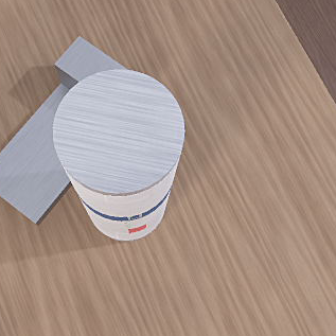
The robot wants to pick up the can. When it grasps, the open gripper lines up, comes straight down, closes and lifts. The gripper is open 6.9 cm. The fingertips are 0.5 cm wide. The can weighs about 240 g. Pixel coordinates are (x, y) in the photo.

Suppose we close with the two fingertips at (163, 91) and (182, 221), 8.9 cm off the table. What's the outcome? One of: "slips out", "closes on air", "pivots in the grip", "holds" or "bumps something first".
slips out
